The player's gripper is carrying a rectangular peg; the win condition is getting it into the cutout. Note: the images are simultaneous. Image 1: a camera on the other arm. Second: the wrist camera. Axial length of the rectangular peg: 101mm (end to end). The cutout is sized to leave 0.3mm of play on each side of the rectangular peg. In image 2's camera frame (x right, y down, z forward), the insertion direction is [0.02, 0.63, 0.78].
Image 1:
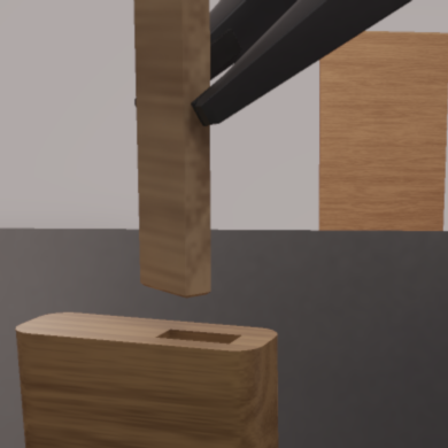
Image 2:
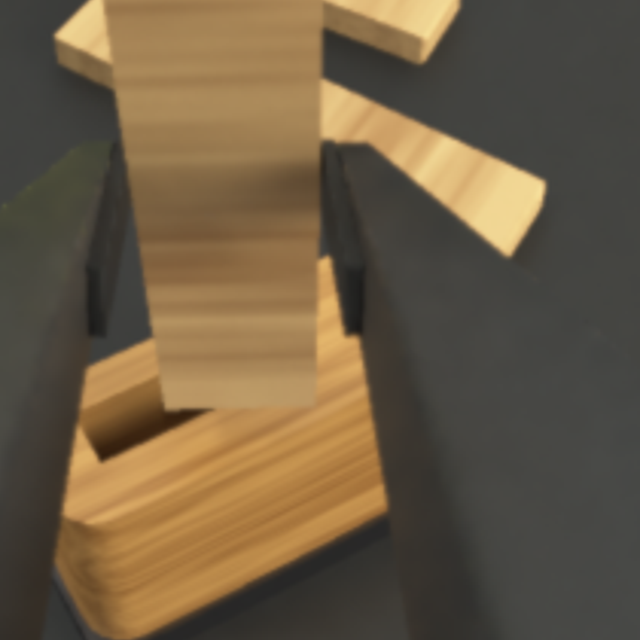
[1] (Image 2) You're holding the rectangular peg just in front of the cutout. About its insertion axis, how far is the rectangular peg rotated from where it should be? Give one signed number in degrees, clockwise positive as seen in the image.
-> +29°
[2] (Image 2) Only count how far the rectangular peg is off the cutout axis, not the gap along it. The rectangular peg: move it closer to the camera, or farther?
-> Farther
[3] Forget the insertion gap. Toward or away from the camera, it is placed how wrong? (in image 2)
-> Too much toward the camera
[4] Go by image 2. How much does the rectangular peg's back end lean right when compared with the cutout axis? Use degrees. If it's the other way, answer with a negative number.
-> -1
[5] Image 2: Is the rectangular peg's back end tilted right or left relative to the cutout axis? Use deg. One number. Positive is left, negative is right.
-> 1
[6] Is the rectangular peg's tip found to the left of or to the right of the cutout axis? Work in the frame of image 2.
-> right
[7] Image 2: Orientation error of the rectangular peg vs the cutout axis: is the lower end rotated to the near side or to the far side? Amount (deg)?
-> far side, 1°
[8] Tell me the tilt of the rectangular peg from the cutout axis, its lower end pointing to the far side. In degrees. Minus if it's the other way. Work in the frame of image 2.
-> 1
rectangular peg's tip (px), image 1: (175, 290)
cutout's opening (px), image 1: (199, 336)
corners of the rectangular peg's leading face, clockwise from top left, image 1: (144, 285), (165, 282), (206, 294), (185, 298)
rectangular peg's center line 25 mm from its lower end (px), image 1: (173, 189)
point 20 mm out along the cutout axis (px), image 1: (196, 254)
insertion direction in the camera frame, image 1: [-0.02, 0.96, 0.27]
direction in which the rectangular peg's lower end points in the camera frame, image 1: [-0.04, 0.96, 0.27]
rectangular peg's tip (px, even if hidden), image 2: (240, 383)
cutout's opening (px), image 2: (152, 408)
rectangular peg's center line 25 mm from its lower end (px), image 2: (232, 270)
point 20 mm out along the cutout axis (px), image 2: (141, 324)
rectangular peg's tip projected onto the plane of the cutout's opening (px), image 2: (241, 420)
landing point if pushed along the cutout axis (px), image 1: (176, 326)
